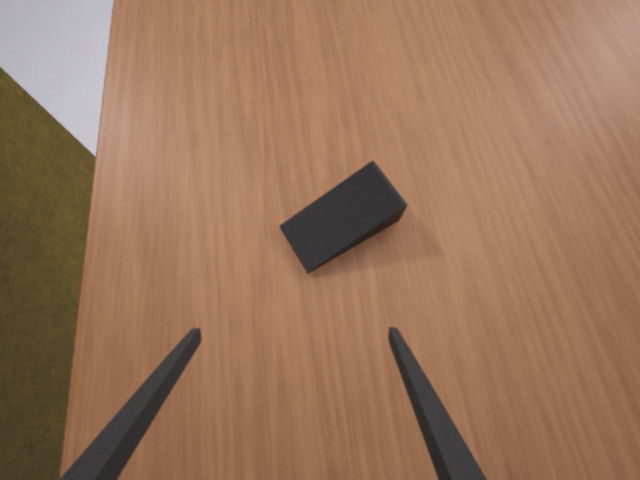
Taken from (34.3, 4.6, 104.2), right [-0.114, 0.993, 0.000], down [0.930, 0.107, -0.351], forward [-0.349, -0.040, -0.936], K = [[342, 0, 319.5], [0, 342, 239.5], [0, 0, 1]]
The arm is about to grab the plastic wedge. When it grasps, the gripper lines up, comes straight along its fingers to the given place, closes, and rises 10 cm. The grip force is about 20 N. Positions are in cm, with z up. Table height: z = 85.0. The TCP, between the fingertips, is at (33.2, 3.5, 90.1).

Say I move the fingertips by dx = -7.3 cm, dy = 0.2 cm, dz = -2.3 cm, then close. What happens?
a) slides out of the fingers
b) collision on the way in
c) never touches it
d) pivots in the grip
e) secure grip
c

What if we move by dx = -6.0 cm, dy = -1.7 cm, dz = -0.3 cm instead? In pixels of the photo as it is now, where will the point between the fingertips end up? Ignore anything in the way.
(277, 199)
